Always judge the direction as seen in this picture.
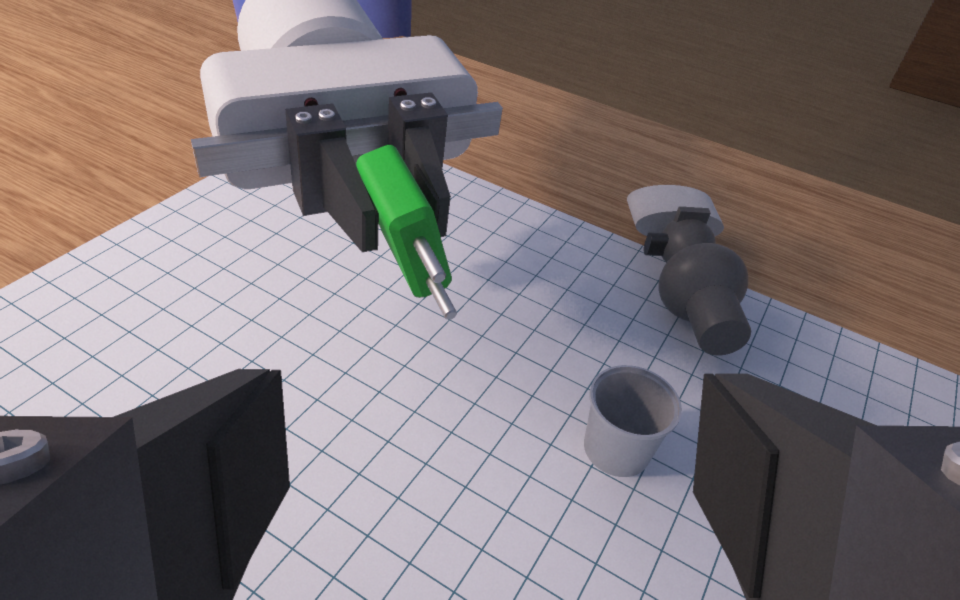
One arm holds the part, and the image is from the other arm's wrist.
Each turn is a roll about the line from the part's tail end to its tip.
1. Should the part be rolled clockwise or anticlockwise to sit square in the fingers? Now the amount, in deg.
16.8° clockwise
